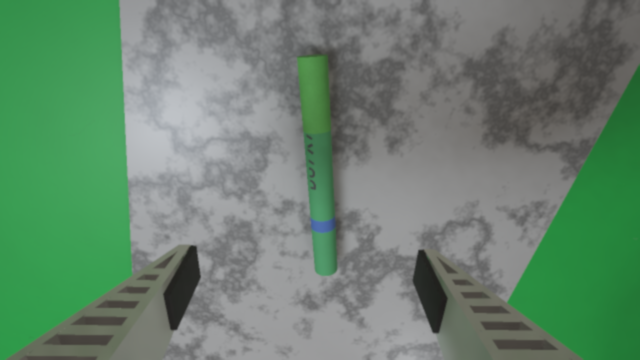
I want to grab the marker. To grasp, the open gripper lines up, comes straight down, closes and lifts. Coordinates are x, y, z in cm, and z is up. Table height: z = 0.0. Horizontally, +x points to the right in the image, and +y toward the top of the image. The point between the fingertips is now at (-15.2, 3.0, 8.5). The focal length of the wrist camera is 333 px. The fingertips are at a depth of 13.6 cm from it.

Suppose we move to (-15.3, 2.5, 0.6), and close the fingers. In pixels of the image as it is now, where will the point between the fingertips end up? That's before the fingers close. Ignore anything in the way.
(308, 189)

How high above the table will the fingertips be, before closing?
0.6 cm

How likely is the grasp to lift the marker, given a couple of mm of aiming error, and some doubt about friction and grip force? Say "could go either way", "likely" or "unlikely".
likely

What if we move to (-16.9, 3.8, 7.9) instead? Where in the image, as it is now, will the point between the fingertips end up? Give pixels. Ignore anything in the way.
(265, 238)

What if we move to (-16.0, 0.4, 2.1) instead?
(296, 230)
